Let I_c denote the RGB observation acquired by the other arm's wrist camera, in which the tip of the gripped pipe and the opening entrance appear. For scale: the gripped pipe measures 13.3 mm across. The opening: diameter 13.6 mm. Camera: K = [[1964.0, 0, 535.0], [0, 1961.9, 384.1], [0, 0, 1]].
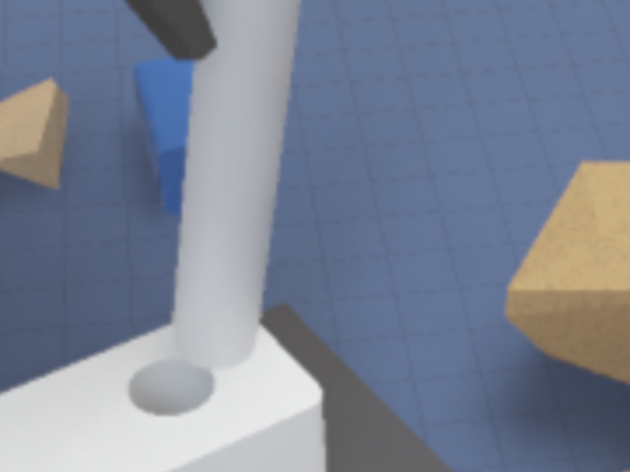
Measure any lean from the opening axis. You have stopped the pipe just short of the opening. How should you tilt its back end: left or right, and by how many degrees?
Left, 8.0°
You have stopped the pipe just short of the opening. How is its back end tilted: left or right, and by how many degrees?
Right, 8.0°
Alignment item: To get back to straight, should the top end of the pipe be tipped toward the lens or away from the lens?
The top end should be tipped 8.2° away from the lens.
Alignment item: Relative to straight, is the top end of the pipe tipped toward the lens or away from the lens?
The top end is tipped 8.2° toward the lens.
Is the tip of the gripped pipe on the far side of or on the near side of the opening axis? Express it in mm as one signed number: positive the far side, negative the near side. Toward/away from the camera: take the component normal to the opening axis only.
8.7
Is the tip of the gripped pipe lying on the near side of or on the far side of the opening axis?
Far side
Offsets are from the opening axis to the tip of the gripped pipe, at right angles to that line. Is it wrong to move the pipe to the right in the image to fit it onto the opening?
Yes
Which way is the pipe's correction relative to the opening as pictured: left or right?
Left
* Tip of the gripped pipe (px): (214, 338)
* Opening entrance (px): (171, 386)
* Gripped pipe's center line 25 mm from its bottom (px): (226, 226)
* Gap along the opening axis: 1.5 mm
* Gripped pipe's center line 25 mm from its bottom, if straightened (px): (200, 212)
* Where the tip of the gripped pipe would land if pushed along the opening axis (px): (215, 345)
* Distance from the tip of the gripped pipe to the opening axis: 11.5 mm
